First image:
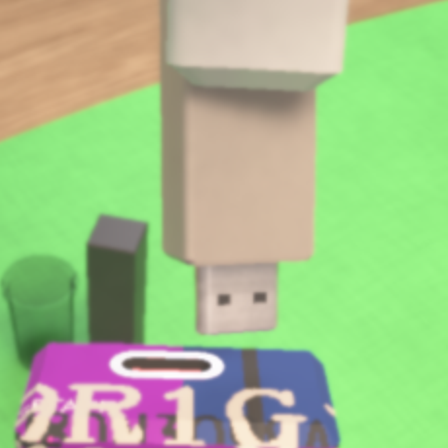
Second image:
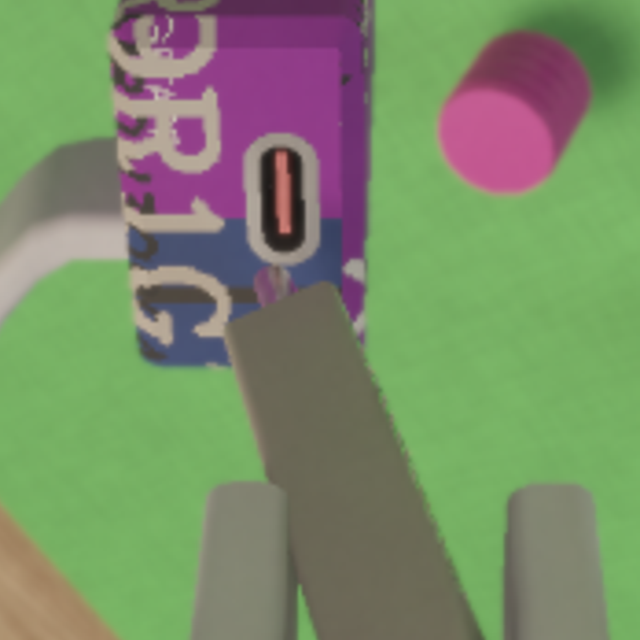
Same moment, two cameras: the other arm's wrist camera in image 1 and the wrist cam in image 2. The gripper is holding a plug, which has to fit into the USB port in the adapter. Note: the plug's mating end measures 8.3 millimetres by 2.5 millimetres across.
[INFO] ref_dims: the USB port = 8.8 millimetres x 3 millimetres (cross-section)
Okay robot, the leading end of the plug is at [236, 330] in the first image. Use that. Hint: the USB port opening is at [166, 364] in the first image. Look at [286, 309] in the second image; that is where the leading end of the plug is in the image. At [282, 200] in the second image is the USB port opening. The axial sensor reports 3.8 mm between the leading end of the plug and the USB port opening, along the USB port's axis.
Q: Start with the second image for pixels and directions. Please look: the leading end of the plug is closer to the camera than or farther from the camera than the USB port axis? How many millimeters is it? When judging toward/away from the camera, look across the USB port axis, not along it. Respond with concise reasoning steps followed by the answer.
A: The second image: leading end at [286, 309], USB port at [282, 200]
The first image: leading end at [236, 330], USB port at [166, 364]
Let g be the gap along the axis, d the offset away from the second image's camera, and s the offset to the right in the second image
s ≈ 1.0 mm
In the second image it looks 7.5 mm out along the axis: 0.55 g + 0.84 d - 0.01 s = 7.5
In the first image it looks 3.4 mm out along the axis: 0.87 g - 0.06 d + 0.48 s = 3.4
Solving: g = 3.8 mm, d = 6.5 mm
=> farther, 6.5 mm

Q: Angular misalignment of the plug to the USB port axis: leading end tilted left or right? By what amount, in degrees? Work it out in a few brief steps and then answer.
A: Leading end at [286, 309]
30 mm back along its center line: [390, 598]
If it were straight, that would be at [260, 624]
The difference has a component of 126.9 px right
At about 17.49 px/mm, that's 126.9 / 17.49 = 7.3 mm
Its tail end leans asin(7.3 / 30) = 14° that way, so its leading end points left
=> left, 14°

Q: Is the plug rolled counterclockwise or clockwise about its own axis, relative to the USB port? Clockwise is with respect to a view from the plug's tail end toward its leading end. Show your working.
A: Across its leading end, its midline runs from [269, 316] to [302, 302]
Matched to the USB port, that would run from [268, 312] to [303, 307]
So it's rolled about 19° counterclockwise
=> counterclockwise

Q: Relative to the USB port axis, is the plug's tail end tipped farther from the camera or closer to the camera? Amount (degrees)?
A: closer, 4°

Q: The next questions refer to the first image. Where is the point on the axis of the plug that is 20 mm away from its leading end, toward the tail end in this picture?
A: [237, 118]

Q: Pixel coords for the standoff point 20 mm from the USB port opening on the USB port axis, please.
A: [171, 166]

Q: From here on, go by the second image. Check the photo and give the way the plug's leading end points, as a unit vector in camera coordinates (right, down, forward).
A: [-0.28, -0.61, 0.74]

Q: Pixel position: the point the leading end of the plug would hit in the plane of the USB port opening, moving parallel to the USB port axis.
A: [288, 277]

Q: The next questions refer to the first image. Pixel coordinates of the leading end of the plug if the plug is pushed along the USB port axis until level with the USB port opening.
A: [234, 365]
